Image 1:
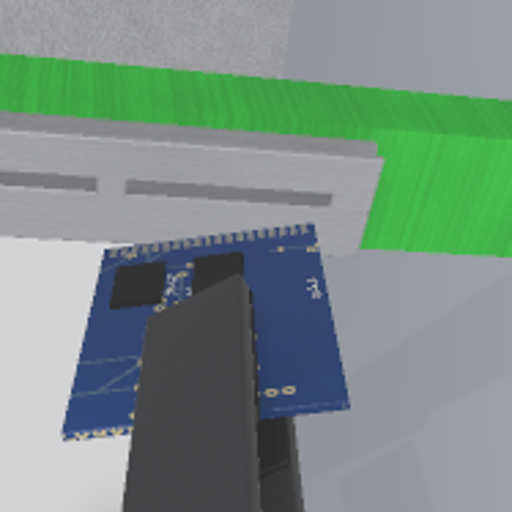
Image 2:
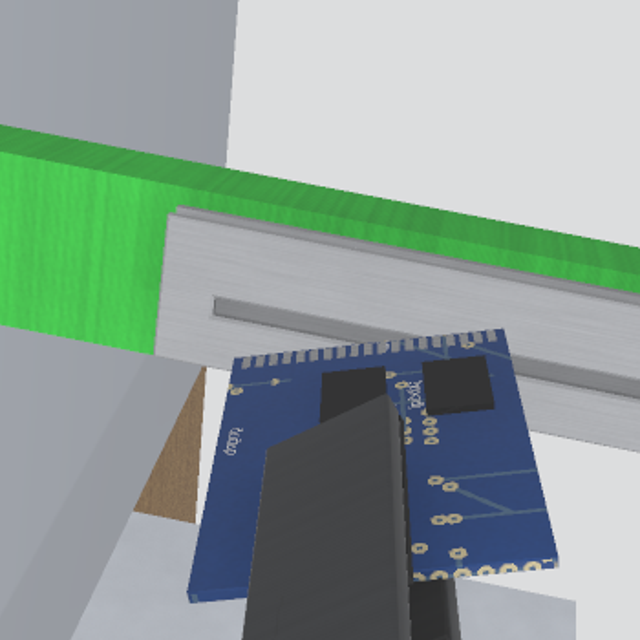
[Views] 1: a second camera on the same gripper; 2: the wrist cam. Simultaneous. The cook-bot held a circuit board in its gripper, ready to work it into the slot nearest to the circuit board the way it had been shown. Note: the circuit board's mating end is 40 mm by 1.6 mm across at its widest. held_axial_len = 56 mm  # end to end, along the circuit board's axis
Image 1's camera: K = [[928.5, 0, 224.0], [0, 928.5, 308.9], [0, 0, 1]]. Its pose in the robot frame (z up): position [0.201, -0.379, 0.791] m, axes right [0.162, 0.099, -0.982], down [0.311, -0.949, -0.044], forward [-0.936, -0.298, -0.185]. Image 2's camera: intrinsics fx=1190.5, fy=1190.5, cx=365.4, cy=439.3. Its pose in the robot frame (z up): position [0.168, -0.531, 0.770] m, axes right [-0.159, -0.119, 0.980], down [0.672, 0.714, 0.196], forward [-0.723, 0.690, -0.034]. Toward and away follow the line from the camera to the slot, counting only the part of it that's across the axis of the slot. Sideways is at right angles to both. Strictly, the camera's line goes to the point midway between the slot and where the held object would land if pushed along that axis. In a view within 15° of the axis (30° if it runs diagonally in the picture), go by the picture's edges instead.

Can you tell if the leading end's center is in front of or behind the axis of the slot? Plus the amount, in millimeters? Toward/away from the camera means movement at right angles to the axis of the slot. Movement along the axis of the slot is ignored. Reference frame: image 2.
4 mm in front
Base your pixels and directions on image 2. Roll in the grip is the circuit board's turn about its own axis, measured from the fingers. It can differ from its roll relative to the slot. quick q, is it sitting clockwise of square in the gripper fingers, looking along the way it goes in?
yes
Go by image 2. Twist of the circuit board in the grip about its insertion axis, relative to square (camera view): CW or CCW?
CW
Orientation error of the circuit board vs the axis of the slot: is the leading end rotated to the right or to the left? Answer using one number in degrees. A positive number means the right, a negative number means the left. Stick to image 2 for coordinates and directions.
-8.7
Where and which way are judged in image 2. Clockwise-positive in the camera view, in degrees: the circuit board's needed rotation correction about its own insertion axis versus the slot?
16.0°
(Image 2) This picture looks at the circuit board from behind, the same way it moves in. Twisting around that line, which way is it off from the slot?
Counterclockwise.
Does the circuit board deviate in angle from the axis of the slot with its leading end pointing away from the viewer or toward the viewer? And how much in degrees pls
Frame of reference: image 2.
5.3° toward
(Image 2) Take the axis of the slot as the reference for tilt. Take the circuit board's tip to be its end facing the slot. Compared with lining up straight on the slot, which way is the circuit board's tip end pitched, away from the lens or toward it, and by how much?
Toward the lens, 5.3°
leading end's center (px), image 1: [209, 239]
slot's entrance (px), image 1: [231, 195]
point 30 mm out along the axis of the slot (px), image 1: [252, 285]
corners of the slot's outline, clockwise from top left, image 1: [127, 181], [332, 195], [329, 208], [126, 195]
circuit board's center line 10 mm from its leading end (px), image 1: [208, 264]
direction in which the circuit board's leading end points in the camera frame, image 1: [0.00, -0.51, 0.86]
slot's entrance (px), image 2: [340, 332]
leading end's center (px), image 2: [368, 347]
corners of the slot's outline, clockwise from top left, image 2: [214, 298], [471, 348], [467, 366], [211, 316]
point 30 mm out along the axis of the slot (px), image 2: [312, 399]
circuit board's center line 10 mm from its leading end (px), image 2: [369, 379]
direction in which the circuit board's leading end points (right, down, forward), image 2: [0.00, -0.51, 0.86]
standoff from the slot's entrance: 12 mm
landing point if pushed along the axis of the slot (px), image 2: [377, 323]
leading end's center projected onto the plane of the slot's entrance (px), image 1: [202, 205]
